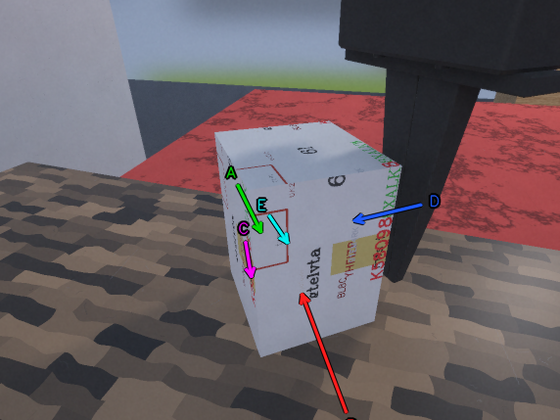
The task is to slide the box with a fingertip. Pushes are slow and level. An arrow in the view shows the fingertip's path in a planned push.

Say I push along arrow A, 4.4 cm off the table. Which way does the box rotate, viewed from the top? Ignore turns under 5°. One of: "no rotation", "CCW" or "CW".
CCW
